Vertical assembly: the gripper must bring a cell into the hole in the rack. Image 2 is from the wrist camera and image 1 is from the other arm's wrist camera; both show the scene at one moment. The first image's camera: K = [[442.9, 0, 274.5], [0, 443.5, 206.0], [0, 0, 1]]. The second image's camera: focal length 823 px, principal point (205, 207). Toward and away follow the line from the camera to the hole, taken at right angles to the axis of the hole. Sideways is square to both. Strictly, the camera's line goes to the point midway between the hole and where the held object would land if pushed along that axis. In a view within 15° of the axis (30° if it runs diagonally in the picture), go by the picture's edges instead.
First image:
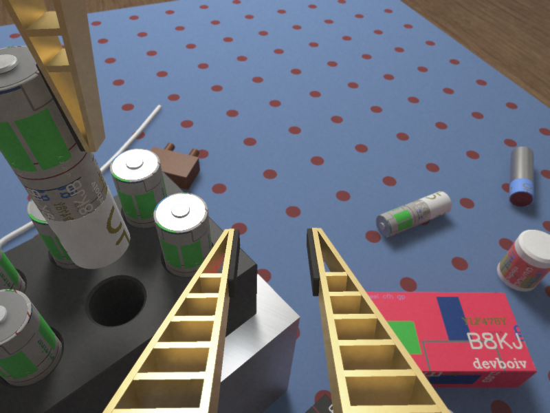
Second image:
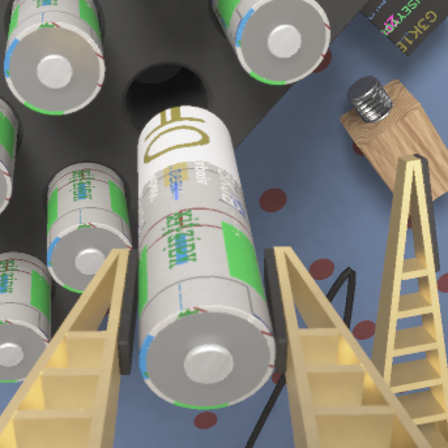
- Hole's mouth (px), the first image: (116, 300)
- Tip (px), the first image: (100, 244)
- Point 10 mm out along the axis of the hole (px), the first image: (110, 287)
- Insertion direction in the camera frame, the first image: [-0.04, 0.66, 0.75]
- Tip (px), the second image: (184, 148)
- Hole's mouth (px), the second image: (167, 105)
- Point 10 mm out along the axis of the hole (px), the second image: (171, 121)
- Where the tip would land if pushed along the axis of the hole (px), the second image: (168, 91)
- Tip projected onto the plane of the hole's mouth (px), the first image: (120, 292)
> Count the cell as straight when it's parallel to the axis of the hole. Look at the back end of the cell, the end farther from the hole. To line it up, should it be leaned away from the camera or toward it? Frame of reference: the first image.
Toward it
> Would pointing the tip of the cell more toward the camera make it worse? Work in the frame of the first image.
Yes
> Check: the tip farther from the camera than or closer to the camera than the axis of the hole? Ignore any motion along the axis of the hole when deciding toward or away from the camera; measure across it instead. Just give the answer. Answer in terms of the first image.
Farther
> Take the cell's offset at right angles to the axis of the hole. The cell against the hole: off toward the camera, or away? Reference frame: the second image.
toward the camera
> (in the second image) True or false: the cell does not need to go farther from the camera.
False
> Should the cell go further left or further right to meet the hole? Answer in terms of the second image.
left
